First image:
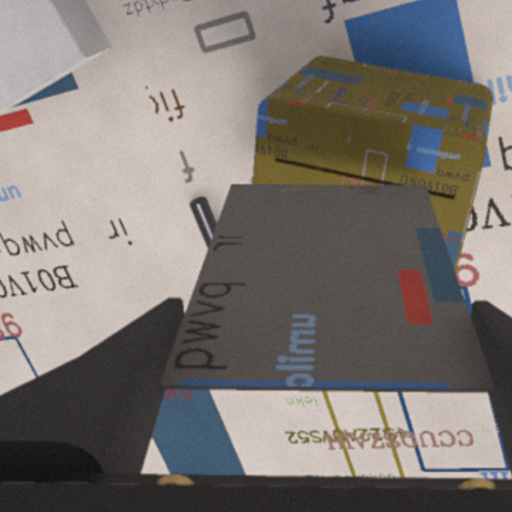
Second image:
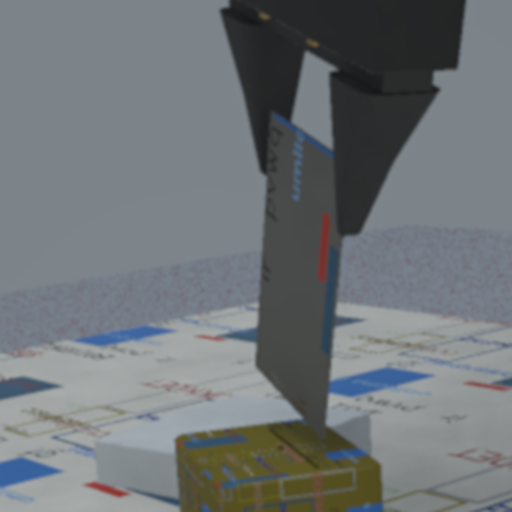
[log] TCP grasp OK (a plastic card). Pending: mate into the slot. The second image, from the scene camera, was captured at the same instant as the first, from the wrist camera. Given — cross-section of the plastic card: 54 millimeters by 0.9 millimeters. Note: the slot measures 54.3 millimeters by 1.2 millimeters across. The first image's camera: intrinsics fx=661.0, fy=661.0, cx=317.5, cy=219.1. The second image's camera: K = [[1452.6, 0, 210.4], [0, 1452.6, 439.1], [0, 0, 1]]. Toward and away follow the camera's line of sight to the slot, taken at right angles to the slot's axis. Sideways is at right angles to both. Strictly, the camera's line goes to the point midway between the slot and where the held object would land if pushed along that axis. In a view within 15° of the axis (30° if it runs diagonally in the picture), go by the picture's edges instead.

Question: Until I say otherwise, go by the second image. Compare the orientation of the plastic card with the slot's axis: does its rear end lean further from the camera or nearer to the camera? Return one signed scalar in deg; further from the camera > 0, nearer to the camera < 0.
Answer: -13
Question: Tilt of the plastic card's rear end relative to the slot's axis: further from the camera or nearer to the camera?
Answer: nearer
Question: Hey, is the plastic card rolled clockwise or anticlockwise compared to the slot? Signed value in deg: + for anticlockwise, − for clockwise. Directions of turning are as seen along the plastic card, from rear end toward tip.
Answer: 7
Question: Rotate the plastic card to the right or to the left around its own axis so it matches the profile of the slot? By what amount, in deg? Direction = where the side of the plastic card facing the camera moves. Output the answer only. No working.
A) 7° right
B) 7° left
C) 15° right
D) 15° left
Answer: B
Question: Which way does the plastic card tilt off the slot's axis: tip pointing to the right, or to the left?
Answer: left
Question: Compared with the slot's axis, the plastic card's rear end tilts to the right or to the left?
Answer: right
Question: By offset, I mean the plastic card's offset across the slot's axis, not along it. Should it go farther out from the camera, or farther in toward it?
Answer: Farther in toward the camera, 7.4 mm.
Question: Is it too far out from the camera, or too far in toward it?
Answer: Too far out from the camera, 7.4 mm.
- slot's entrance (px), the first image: [362, 178]
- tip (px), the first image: [328, 185]
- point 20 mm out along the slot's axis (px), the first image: [346, 206]
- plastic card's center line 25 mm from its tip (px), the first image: [327, 224]
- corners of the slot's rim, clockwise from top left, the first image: [278, 158], [451, 195], [450, 199], [278, 162]
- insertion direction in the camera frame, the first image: [0.27, -0.43, 0.86]
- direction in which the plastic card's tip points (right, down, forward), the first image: [0.02, -0.43, 0.90]
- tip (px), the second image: [288, 401]
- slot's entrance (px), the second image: [292, 446]
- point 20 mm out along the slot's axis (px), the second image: [288, 384]
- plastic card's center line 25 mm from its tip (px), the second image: [293, 328]
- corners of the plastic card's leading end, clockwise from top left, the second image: [256, 368], [258, 368], [322, 437], [320, 437]
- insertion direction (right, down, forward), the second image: [0.07, 0.97, 0.25]
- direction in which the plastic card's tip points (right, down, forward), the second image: [-0.04, 0.88, 0.47]
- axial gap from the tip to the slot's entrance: 13.0 mm
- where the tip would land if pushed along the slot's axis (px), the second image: [290, 440]
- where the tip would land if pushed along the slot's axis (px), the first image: [339, 168]
